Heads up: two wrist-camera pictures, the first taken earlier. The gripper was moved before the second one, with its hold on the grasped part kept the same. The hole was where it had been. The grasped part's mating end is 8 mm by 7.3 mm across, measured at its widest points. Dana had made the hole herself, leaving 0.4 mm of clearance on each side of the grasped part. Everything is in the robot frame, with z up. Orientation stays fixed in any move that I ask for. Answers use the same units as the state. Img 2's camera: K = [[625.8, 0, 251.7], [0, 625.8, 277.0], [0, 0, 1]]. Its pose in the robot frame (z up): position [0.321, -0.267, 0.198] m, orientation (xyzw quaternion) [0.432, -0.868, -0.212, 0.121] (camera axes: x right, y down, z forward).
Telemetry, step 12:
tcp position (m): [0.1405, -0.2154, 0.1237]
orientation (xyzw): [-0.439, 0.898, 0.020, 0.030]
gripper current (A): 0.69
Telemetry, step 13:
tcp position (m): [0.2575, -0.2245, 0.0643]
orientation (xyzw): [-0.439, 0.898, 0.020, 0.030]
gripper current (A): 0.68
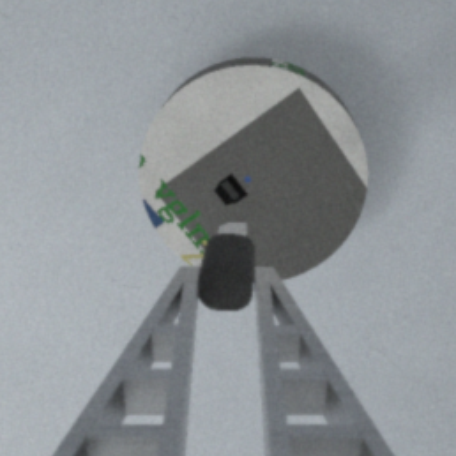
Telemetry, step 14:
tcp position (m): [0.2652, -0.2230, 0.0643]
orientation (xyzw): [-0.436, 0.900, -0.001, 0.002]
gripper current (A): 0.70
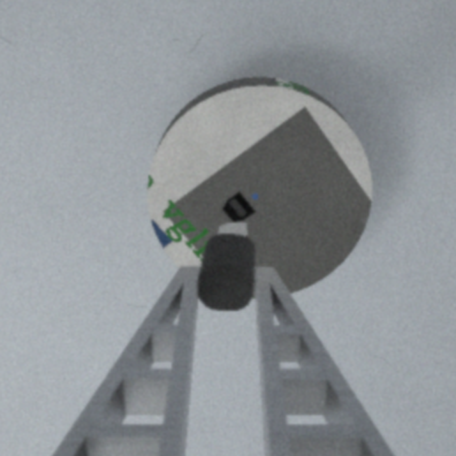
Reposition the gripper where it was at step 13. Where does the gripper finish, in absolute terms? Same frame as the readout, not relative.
[0.2575, -0.2245, 0.0643]
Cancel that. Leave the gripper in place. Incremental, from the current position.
[0.0000, 0.0000, 0.0000]
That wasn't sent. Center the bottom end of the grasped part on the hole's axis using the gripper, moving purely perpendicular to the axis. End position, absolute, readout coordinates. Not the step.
[0.2610, -0.2216, 0.0643]
